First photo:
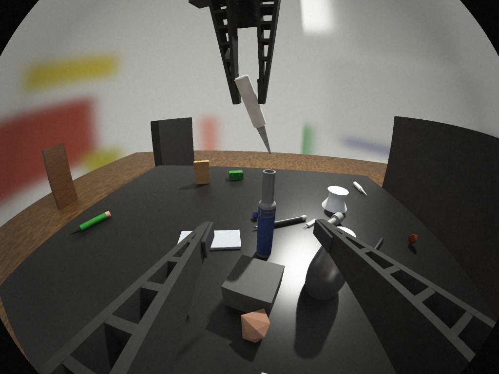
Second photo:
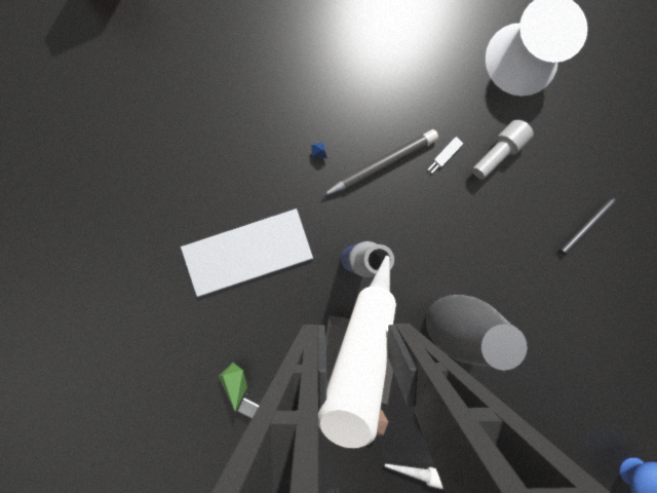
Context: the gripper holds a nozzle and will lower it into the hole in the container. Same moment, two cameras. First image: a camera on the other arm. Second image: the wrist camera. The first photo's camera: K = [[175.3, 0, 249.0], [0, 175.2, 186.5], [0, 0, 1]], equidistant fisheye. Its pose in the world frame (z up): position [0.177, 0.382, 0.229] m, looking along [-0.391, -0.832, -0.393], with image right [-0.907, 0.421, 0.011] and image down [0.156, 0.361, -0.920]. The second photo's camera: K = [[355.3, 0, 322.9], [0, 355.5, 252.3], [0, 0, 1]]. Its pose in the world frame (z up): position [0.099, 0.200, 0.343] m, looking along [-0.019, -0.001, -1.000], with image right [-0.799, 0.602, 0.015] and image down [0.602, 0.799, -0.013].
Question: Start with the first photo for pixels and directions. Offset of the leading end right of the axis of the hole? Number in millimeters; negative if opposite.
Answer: 0
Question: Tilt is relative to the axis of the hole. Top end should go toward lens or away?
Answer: away
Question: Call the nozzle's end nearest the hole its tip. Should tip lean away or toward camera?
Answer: toward
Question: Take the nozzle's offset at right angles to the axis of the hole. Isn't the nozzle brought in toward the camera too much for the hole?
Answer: No
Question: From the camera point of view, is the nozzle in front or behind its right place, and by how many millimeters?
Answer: Behind, 1 mm
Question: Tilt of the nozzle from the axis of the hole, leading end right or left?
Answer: right
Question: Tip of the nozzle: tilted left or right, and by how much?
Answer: Right by 18°
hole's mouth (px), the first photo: x=269, y=171
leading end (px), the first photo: x=270, y=153
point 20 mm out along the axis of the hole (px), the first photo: x=270, y=154
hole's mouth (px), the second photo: x=379, y=259
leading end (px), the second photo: x=387, y=257
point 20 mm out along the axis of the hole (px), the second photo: x=387, y=260
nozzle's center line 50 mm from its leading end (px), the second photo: x=371, y=324
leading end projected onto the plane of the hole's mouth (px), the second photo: x=379, y=257
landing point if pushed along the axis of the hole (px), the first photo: x=269, y=171
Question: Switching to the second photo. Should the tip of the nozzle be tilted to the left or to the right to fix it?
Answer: The tip should be tilted to the left.
